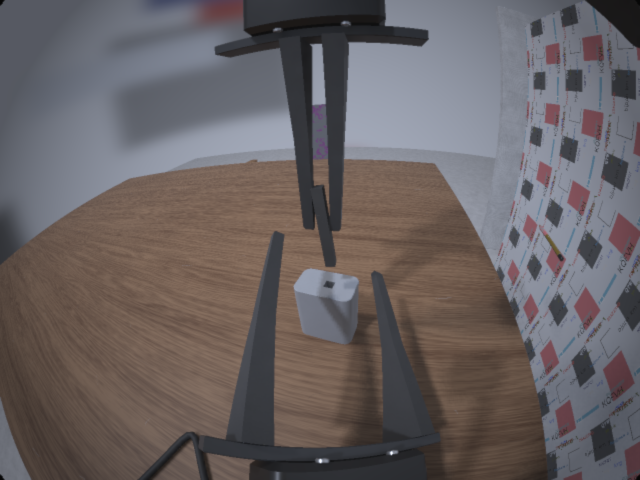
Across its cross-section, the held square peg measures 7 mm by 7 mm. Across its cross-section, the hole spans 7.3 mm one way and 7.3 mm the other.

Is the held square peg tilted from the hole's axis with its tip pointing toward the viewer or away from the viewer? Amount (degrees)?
2° toward
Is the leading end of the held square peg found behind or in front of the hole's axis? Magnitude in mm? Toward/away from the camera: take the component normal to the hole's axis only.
2 mm in front
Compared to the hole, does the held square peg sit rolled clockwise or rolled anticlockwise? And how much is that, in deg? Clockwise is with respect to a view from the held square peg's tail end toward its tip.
Hard to tell from this view: probably between 0° and 38° anticlockwise. I'd look again from closer, or from another side.
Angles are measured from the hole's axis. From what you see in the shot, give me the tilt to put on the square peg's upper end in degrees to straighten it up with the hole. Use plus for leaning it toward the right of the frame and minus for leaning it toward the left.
5°
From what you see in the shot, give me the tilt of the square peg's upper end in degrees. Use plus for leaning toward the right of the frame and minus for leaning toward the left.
-5°
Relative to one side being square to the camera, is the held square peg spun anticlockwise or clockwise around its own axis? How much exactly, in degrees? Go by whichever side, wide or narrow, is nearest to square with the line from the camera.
Hard to tell from this view: somewhere between 47° clockwise and 8° clockwise. A closer look or another angle would help.
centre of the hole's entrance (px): (329, 284)
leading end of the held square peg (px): (331, 263)
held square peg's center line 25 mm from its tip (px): (325, 233)
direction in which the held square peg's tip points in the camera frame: [0.17, 0.86, 0.49]
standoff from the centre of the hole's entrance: 21 mm
